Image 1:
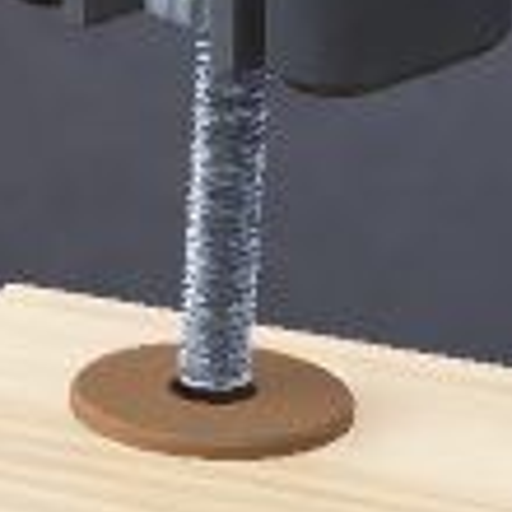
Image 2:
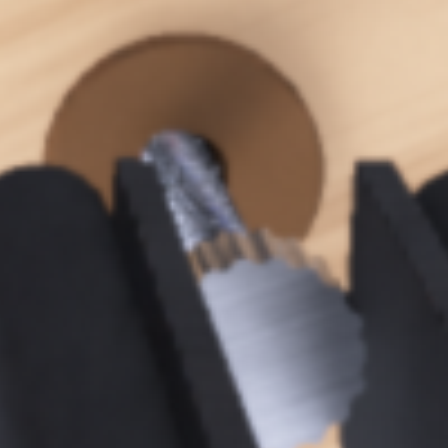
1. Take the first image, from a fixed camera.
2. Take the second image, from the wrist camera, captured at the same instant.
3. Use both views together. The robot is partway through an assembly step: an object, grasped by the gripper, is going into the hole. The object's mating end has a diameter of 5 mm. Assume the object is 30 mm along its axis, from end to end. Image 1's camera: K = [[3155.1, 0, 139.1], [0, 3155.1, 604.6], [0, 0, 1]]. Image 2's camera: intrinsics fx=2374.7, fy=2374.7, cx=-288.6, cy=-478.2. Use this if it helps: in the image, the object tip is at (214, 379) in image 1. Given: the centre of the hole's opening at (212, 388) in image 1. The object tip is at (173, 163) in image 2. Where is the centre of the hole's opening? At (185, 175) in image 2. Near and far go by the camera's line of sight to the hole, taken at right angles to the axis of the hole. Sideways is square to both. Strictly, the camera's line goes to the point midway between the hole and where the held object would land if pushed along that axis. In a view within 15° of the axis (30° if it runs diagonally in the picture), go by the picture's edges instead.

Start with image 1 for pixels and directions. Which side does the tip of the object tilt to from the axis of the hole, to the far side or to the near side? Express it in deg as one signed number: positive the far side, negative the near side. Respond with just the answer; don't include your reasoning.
0
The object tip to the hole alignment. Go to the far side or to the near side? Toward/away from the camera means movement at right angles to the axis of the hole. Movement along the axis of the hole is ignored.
near side
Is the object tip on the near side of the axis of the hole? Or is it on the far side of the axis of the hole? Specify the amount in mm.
1.3 mm to the far side
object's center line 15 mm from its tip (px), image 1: (227, 168)
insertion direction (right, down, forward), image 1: [-0.05, 0.91, 0.41]
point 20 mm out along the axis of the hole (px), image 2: (242, 298)
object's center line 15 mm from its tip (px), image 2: (214, 251)
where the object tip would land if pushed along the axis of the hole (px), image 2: (173, 162)
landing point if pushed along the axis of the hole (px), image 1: (214, 381)
